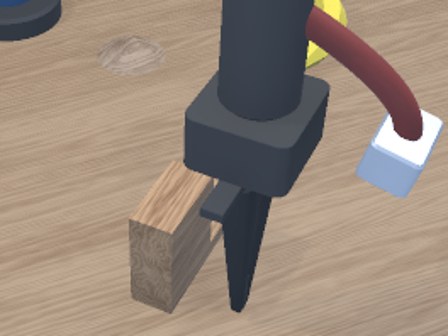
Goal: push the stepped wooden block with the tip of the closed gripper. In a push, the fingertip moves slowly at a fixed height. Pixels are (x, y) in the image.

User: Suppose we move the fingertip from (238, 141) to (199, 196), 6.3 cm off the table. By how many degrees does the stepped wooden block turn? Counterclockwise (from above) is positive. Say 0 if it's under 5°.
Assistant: -8
